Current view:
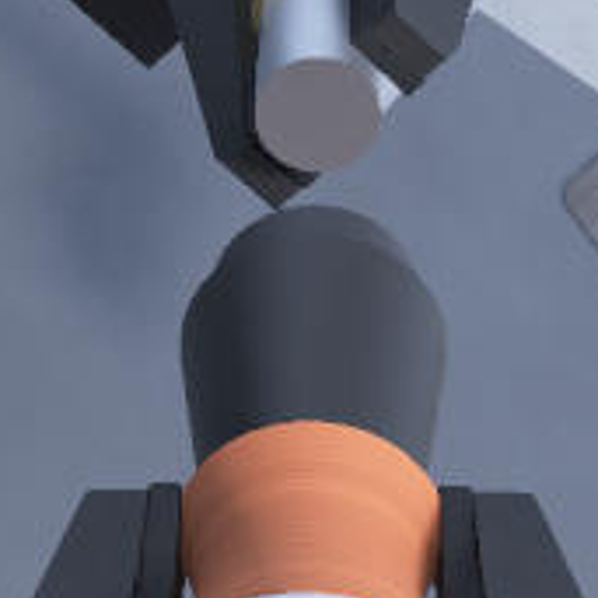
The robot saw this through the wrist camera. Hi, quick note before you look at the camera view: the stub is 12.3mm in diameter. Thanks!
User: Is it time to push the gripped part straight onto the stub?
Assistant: Yes. It's lined up and straight, so slide it straight on.
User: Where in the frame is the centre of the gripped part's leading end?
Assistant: (314, 296)
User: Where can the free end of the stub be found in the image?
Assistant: (317, 115)
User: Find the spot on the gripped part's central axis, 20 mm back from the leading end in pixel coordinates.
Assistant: (312, 428)
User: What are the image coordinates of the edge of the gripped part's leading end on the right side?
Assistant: (419, 297)
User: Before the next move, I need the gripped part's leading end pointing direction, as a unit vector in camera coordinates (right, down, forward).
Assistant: [0.02, -0.53, 0.85]
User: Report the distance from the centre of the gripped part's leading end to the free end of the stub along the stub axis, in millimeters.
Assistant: 35.1
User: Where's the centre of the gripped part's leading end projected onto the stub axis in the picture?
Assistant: (315, 296)
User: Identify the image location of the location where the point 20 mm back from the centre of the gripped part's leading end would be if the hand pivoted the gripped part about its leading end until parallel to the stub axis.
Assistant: (313, 428)
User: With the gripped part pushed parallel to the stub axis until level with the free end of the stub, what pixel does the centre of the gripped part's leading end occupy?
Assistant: (316, 115)
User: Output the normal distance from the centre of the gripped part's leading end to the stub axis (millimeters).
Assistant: 0.1
